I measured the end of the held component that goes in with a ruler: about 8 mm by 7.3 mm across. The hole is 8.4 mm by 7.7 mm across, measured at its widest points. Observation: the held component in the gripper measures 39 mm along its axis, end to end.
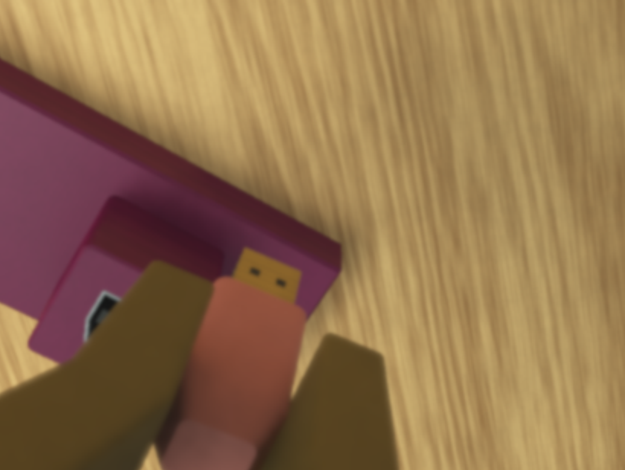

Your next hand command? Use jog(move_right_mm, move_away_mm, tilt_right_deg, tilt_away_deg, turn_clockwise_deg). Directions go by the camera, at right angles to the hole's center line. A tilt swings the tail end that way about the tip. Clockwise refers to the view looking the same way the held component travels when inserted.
jog(-16.7, 13.4, 5, 1, 7)
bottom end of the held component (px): (262, 281)
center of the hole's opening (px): (119, 329)
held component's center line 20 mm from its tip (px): (239, 358)
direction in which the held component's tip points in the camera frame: [-0.01, -0.33, 0.94]
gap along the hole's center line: 3.2 mm
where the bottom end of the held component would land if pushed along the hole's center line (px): (263, 270)
